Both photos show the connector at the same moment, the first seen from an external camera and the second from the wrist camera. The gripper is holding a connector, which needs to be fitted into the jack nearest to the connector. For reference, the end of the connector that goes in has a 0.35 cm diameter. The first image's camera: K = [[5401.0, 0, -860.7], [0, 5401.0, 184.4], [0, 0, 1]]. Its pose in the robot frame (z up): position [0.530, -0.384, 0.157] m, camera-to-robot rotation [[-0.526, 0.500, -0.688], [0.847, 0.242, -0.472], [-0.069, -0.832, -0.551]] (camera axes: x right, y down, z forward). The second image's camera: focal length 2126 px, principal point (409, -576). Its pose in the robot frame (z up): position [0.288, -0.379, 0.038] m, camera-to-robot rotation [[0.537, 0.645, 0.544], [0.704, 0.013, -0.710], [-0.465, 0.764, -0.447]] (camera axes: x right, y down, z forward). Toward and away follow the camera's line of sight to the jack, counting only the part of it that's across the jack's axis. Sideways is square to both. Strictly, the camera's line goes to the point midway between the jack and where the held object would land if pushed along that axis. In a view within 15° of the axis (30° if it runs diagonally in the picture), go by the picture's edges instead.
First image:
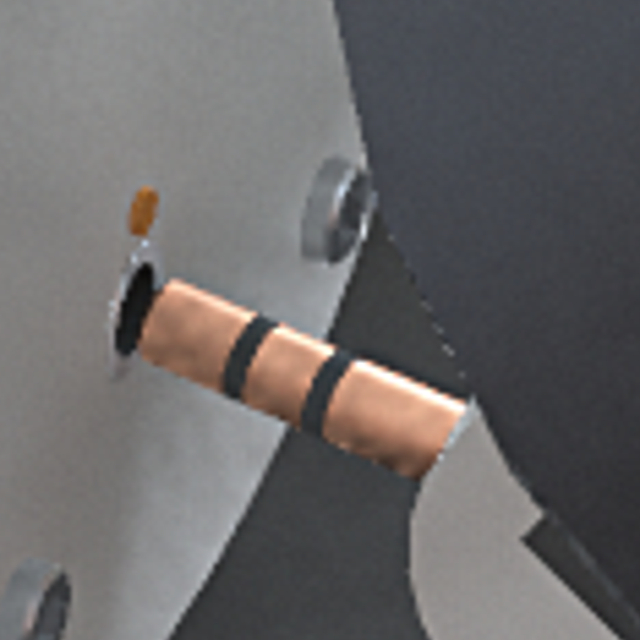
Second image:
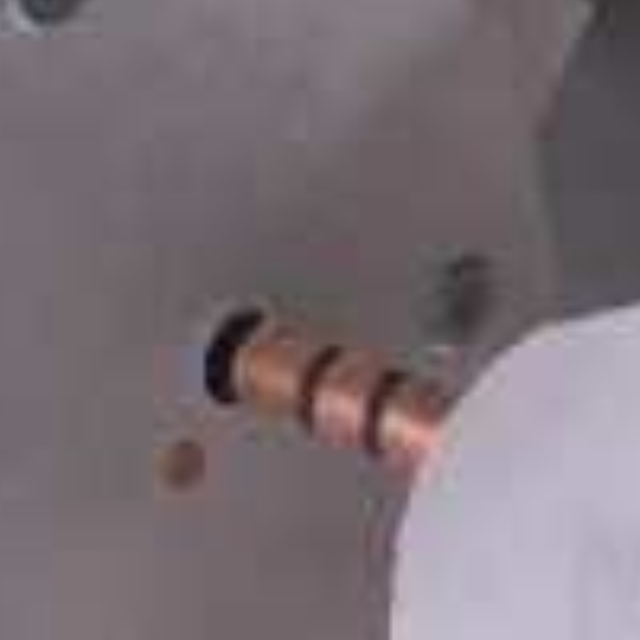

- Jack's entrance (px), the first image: (134, 310)
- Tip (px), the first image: (150, 315)
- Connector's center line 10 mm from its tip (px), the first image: (375, 413)
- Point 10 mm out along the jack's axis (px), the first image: (372, 374)
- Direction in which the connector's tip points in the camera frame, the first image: [-0.78, -0.37, 0.50]
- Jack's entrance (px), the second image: (237, 357)
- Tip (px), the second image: (249, 362)
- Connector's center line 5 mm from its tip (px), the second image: (337, 394)
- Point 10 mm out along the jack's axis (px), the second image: (394, 436)
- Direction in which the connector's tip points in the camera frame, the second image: [-0.80, -0.02, 0.60]
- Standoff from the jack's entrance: 1 mm
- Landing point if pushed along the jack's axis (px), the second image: (238, 356)
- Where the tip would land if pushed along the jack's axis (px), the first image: (134, 311)
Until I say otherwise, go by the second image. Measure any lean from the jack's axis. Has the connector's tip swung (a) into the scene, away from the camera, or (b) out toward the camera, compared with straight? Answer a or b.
b
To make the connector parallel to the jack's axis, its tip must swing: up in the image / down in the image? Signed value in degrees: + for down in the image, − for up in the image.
-5
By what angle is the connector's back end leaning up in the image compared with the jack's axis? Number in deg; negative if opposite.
+5
